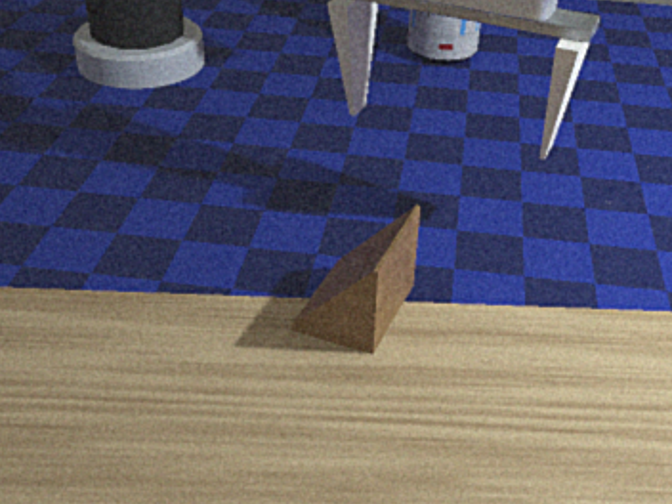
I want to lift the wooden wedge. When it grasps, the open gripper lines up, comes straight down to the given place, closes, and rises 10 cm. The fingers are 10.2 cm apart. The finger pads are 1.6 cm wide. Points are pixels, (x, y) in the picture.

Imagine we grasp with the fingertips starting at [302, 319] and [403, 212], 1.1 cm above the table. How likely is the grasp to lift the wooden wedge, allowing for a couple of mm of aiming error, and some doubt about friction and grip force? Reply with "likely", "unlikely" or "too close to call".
likely
